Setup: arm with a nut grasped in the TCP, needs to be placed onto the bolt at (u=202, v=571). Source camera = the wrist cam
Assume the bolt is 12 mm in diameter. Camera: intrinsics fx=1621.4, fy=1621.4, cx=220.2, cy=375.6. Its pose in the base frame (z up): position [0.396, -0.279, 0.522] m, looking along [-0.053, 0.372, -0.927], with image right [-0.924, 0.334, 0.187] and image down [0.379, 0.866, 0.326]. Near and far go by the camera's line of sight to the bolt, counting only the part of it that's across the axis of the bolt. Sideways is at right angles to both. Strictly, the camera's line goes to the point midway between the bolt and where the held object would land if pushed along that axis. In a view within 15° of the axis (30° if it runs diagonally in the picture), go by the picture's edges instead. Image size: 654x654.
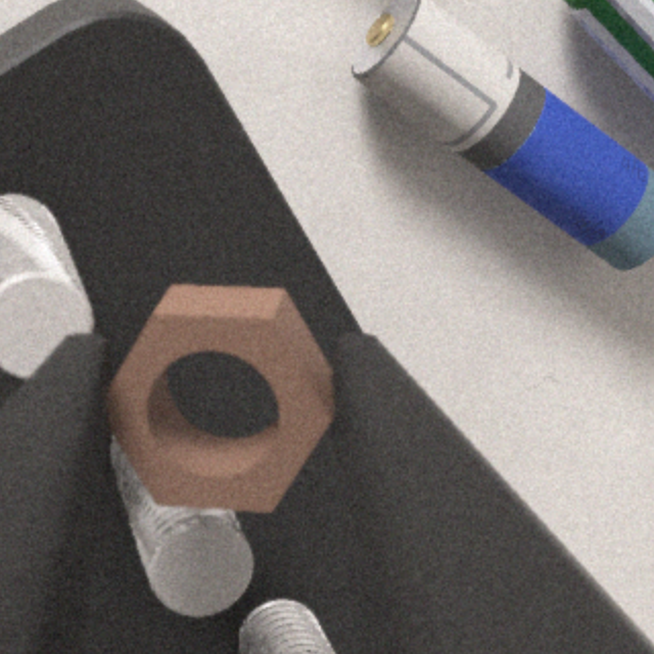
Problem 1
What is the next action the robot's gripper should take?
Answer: Swing the nut's back end 18 degrees to the right and 8 degrees further from the camera, pivoting on its leading end. Shift the nut 11.2 mm to the left and 23.8 mm further from the camera. Then slide it straight on.
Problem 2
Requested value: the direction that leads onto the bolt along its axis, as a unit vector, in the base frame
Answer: [0.00, 0.00, -1.00]
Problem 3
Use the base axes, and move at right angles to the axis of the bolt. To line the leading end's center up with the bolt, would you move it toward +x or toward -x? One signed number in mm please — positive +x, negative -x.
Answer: 9.8
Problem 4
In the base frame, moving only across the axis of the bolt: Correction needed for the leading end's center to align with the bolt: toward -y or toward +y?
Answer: +y
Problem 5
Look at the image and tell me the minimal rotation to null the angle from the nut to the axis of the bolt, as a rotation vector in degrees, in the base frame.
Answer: [-7, -18, 0]
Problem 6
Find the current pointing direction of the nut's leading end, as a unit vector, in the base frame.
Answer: [-0.31, 0.12, -0.94]
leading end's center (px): (229, 379)
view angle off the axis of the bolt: 28 degrees
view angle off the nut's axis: 21 degrees
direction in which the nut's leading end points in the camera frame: [0.15, -0.32, 0.93]
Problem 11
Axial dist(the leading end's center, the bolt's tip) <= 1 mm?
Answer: no
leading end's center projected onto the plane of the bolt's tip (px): (209, 345)
